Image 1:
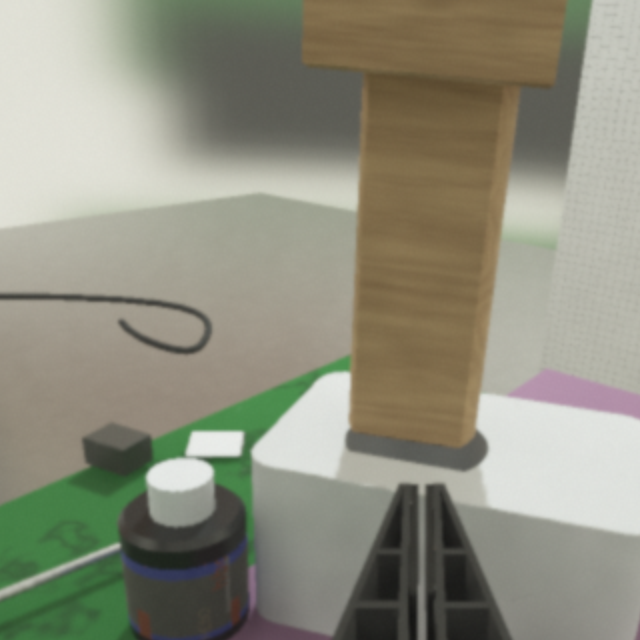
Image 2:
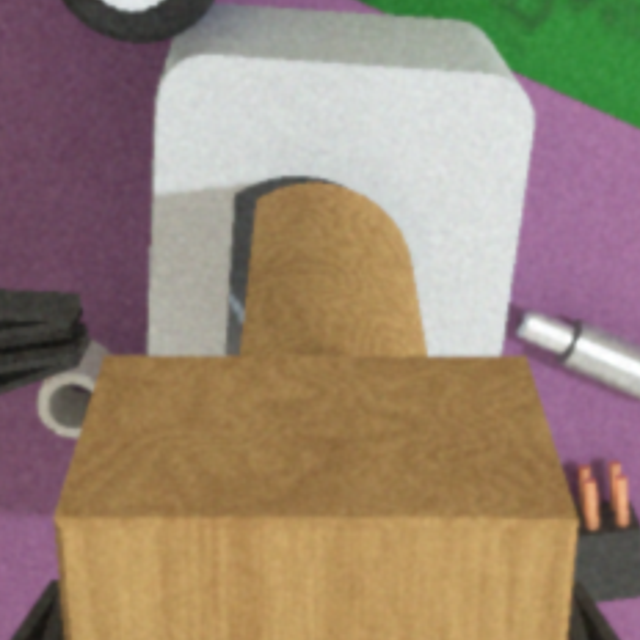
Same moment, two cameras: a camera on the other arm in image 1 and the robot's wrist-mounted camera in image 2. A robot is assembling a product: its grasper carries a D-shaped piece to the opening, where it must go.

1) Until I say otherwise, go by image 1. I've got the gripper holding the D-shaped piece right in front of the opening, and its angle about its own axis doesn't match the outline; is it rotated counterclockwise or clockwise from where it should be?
It's rotated 4.5° counterclockwise from where it should be.

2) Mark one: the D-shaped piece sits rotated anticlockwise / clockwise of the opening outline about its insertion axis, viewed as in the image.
anticlockwise

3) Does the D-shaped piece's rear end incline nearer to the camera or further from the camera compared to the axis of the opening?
Nearer

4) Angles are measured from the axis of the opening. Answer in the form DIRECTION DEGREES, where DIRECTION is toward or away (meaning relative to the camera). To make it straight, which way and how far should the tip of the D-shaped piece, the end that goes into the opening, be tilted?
toward 1.6

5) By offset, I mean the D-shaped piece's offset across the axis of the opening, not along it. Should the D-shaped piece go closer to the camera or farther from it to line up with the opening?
Closer

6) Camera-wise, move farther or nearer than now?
Nearer
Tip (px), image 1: (412, 425)
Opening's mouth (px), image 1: (416, 440)
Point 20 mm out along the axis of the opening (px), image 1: (421, 382)
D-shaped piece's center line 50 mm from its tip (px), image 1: (425, 273)
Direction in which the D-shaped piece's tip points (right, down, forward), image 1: [-0.07, 0.90, 0.44]
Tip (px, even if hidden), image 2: (314, 275)
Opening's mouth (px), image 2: (296, 280)
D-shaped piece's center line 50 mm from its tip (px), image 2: (314, 377)
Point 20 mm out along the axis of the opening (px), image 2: (297, 315)
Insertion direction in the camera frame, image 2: [-0.01, -0.43, 0.90]
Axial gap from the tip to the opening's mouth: 3.4 mm
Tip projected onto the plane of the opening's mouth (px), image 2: (313, 269)
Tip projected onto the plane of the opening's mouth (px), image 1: (411, 434)
